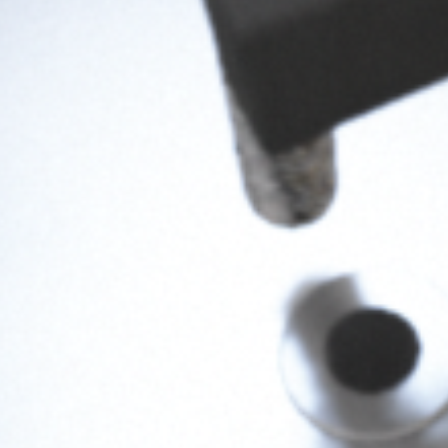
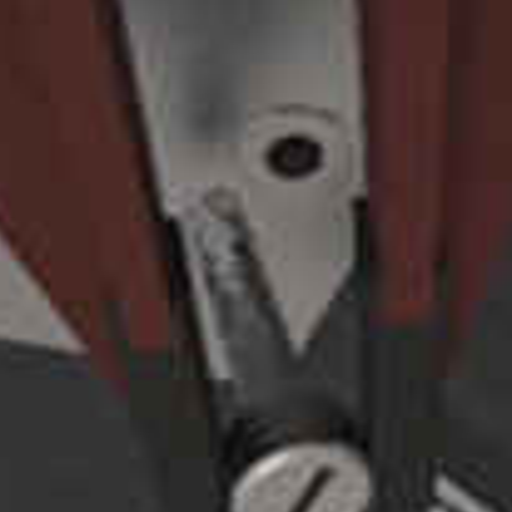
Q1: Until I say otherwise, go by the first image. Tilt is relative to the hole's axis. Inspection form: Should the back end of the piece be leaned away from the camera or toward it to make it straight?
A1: The back end should be leaned 8° away from the camera.
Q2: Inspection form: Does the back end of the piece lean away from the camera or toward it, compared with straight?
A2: The back end leans 8° toward the camera.
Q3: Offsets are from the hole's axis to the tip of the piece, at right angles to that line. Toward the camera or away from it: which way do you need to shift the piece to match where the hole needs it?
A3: Toward
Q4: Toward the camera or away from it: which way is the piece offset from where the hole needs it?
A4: Away
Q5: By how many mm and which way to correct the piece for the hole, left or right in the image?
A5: 3.6 mm right
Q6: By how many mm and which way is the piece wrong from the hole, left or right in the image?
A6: 3.6 mm left
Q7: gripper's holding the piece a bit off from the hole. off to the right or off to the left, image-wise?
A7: to the left
